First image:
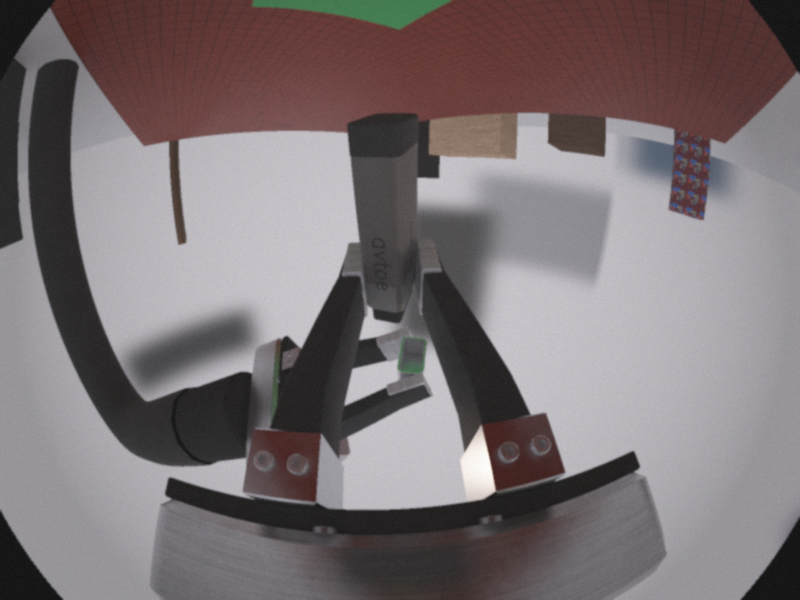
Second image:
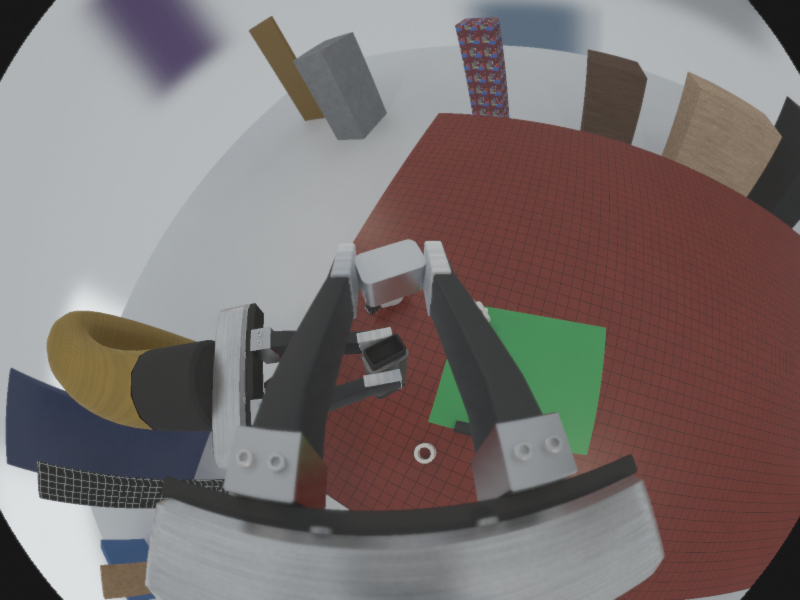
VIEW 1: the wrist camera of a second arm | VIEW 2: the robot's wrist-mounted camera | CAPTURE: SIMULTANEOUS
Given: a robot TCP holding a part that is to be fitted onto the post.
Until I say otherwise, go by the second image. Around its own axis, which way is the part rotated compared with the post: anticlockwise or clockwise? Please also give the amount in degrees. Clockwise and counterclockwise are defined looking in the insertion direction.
7.5° clockwise
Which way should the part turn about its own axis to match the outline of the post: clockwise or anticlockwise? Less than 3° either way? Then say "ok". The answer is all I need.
anticlockwise
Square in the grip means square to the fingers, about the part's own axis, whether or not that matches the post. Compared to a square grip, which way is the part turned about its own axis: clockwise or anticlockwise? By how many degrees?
19.8° anticlockwise
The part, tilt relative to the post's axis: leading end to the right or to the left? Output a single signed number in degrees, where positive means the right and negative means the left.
0.7
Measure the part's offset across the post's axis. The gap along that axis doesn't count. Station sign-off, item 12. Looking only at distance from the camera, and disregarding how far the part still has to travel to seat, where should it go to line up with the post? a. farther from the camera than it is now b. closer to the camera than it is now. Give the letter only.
b
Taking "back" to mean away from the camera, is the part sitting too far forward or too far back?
too far back
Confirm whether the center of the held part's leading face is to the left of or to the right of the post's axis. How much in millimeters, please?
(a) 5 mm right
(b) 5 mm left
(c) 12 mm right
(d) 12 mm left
a
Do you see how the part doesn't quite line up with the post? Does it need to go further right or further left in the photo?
It needs to go further left.
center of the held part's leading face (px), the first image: (412, 354)
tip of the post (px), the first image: (393, 303)
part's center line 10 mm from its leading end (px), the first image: (412, 362)
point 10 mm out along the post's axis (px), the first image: (394, 316)
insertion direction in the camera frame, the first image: [-0.02, -0.74, -0.68]
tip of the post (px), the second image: (384, 349)
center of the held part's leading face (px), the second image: (391, 285)
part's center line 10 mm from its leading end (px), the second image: (390, 272)
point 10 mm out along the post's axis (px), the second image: (384, 343)
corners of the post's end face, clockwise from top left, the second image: (361, 350), (396, 332), (407, 349), (371, 367)
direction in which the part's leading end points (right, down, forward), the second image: [-0.01, 0.54, 0.84]
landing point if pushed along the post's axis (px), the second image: (392, 333)
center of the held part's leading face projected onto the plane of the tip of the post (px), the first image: (413, 292)
